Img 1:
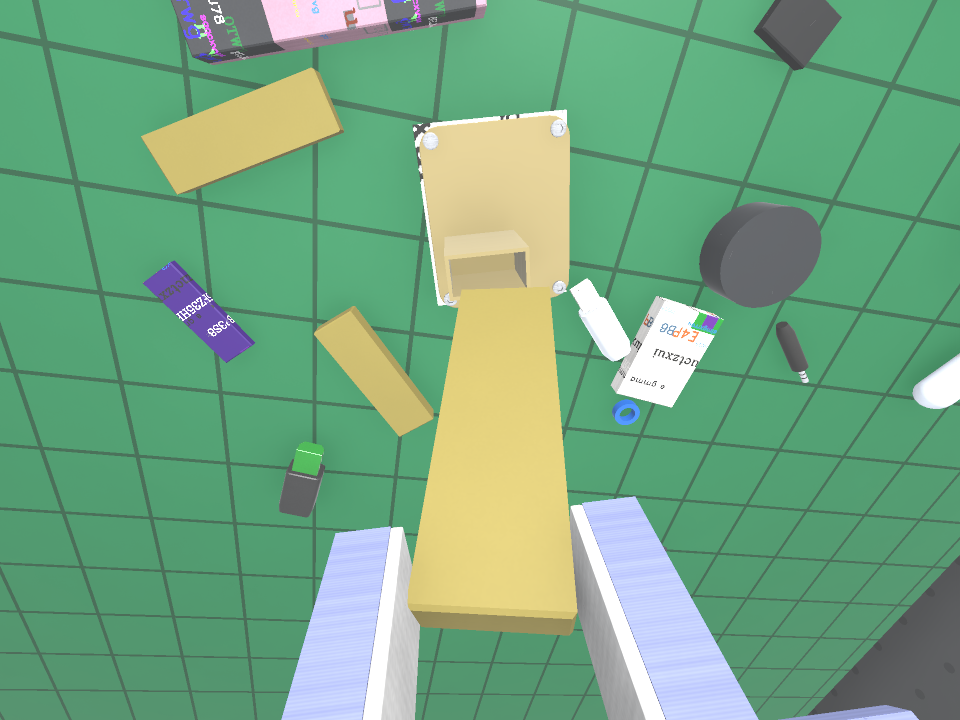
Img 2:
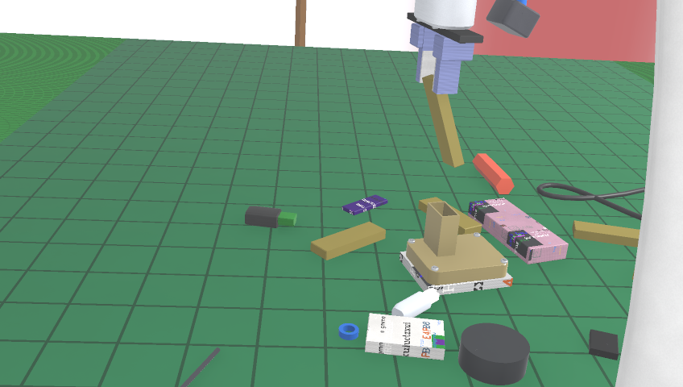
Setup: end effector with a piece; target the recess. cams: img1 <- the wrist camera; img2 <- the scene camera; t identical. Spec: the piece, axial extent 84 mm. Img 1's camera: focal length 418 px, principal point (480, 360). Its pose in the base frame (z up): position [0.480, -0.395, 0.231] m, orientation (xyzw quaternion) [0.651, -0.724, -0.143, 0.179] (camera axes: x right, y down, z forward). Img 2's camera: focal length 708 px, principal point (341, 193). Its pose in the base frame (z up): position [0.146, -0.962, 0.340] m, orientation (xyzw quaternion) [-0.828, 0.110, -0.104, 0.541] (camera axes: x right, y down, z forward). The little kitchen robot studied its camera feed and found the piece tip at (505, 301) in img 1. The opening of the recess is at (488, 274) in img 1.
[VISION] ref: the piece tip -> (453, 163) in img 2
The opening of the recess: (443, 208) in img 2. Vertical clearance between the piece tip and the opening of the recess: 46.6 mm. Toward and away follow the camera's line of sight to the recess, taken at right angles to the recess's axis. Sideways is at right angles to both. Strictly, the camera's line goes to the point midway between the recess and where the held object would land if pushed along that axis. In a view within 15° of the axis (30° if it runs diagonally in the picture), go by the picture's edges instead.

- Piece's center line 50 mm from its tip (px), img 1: (499, 440)
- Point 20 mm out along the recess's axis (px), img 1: (493, 289)
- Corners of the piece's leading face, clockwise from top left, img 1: (464, 290), (546, 287), (546, 311), (467, 314)
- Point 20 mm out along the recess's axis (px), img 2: (445, 189)
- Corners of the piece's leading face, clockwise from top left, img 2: (444, 162), (452, 159), (463, 164), (454, 167)
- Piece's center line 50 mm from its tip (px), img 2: (441, 112)
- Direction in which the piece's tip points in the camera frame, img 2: [0.28, 0.91, 0.31]
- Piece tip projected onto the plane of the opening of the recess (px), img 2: (448, 209)
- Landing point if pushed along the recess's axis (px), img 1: (490, 264)
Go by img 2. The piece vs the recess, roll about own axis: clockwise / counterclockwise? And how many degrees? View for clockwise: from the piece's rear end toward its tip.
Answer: 0°
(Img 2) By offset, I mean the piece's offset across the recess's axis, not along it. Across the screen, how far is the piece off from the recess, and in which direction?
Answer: 4.2 mm to the right
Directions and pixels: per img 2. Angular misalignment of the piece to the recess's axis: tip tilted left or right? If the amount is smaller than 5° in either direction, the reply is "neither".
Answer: Right
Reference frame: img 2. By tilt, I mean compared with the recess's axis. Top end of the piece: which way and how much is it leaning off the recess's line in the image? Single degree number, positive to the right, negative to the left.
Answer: -20°
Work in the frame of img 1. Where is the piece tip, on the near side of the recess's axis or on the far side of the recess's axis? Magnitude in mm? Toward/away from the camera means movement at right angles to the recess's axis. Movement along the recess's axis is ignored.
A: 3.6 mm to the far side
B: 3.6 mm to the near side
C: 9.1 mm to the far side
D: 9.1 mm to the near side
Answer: B
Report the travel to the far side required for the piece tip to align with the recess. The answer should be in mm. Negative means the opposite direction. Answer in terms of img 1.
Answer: 3.6
